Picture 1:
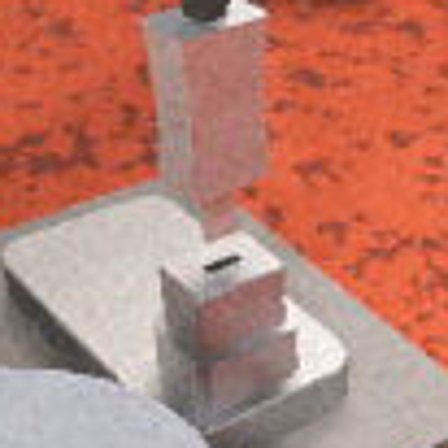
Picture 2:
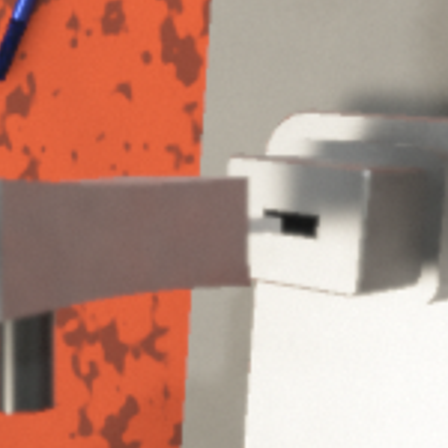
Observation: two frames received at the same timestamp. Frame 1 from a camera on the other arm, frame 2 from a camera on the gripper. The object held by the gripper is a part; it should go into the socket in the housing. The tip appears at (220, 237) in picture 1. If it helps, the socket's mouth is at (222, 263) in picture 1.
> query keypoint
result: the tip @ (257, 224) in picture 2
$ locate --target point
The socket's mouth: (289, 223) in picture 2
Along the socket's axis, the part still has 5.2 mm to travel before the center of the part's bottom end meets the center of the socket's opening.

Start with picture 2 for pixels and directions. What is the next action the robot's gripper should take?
Roll the part 5 degrees clockwise, as seen from its back end. Then push it straight in.

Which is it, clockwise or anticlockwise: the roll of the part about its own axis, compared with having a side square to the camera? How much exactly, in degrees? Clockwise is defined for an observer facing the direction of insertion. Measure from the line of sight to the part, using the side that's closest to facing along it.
4 degrees clockwise
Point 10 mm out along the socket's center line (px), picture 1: (218, 210)
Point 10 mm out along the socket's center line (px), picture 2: (224, 227)
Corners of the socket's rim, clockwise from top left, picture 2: (264, 210), (317, 216), (316, 238), (262, 230)
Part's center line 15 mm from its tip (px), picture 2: (145, 231)
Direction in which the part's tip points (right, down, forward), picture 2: [0.53, -0.01, 0.85]
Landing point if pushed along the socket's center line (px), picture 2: (290, 222)
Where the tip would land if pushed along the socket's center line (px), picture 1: (222, 263)
